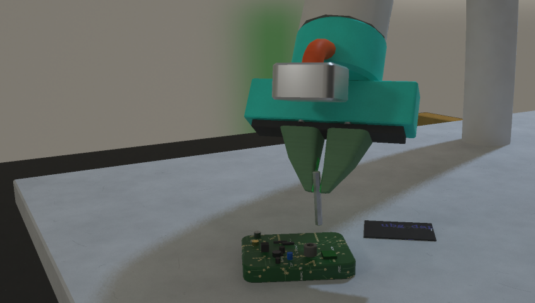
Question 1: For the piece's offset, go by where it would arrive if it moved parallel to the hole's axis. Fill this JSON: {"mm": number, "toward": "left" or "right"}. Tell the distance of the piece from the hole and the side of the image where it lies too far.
{"mm": 6.1, "toward": "right"}
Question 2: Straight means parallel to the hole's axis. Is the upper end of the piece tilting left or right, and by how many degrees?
Left, 2.8 degrees
